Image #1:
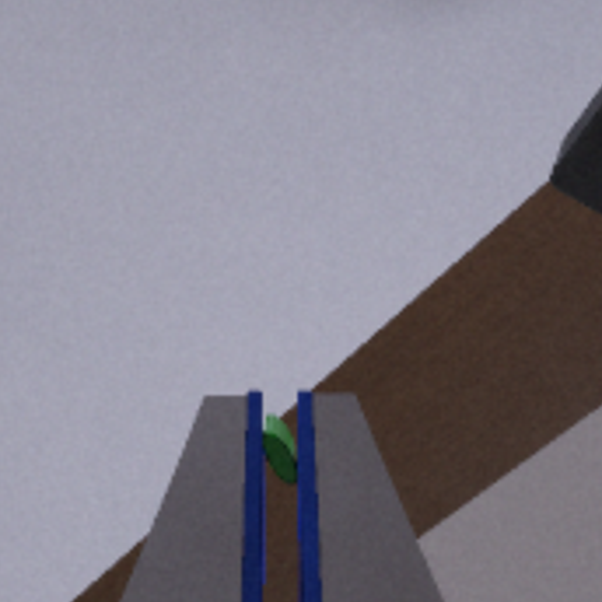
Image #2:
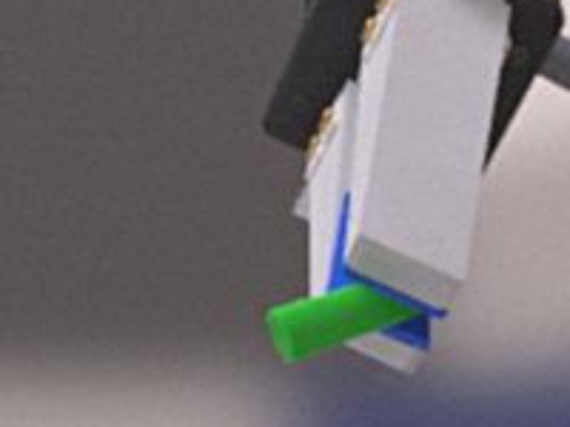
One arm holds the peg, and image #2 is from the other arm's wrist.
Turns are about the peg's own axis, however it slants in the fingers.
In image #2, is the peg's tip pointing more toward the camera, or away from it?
Toward

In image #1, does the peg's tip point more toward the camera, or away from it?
Away

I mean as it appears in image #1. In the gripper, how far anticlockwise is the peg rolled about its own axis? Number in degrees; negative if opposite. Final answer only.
29

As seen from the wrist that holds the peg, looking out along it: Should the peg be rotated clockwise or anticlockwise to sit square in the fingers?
Clockwise
